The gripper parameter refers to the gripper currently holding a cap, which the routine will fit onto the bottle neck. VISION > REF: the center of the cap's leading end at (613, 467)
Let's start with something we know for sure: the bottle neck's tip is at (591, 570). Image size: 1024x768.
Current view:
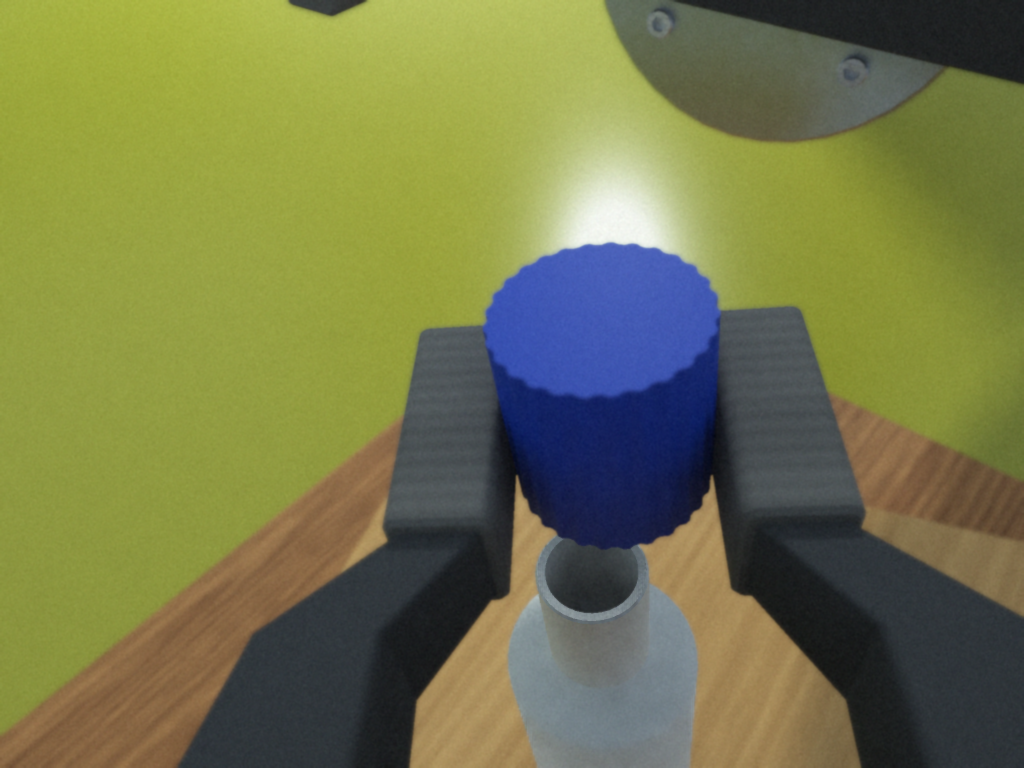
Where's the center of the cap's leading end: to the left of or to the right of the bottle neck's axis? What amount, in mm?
Right, 3.5 mm

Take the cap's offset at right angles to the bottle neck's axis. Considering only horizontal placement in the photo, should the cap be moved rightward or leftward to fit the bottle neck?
It should be moved leftward.

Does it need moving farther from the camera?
No.

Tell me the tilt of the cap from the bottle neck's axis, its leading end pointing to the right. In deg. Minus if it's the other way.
1

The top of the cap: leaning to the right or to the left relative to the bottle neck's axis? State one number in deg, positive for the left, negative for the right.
1

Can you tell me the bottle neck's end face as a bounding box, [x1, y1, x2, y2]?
[534, 522, 648, 623]

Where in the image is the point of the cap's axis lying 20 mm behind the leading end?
(599, 323)

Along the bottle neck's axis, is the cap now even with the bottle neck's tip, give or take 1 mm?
No

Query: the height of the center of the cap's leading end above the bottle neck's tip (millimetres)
18.9 mm

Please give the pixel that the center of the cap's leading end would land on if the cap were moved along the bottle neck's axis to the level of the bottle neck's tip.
(620, 563)

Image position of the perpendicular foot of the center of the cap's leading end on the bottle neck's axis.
(580, 475)
